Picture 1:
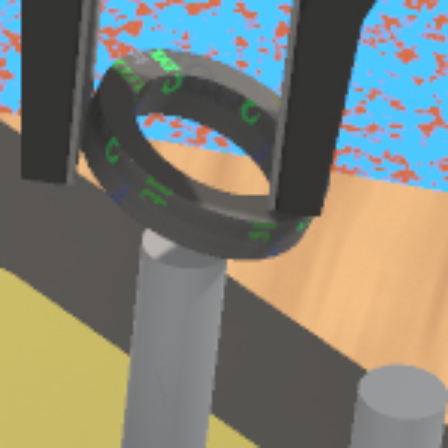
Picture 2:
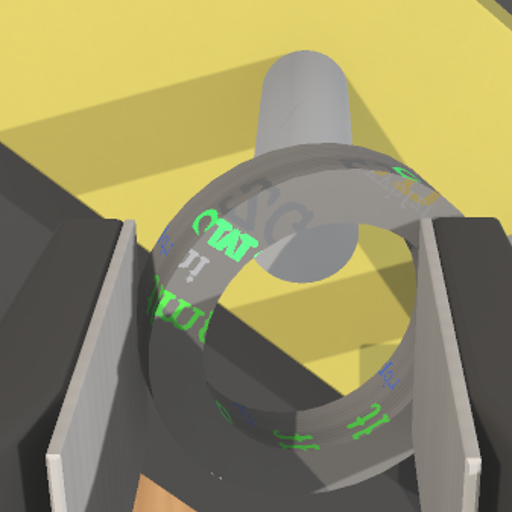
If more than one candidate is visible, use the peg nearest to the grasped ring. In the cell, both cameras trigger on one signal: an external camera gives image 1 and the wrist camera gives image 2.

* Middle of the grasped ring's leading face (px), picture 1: [193, 174]
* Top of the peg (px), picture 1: [185, 242]
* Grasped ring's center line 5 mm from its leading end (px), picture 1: [210, 144]
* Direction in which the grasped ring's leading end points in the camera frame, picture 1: [-0.37, 0.65, 0.66]
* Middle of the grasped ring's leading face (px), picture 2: [302, 307]
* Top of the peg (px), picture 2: [301, 232]
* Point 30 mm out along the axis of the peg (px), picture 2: [298, 393]
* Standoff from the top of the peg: 11.7 mm
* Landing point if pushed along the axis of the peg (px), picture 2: [303, 252]
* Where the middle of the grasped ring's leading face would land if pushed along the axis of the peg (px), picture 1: [185, 252]
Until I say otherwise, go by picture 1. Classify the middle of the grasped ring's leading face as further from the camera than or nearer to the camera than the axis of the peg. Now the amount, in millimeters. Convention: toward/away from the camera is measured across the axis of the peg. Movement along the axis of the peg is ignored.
Nearer, 2.1 mm
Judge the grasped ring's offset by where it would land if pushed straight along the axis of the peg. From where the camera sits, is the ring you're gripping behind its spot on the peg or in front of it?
In front
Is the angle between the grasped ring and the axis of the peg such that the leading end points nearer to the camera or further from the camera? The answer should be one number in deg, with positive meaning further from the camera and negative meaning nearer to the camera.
1
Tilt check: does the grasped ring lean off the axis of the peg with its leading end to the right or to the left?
Left
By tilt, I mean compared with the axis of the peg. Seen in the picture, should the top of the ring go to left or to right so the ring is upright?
left
